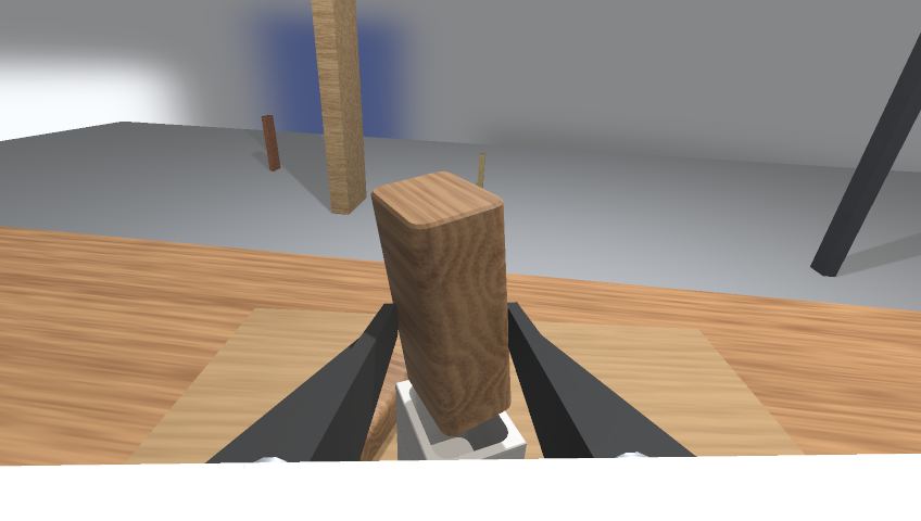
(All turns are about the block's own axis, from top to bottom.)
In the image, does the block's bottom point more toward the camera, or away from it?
Away
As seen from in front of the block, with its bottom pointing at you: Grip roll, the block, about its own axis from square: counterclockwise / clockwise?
Clockwise
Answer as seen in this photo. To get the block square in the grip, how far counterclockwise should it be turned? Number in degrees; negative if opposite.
-28
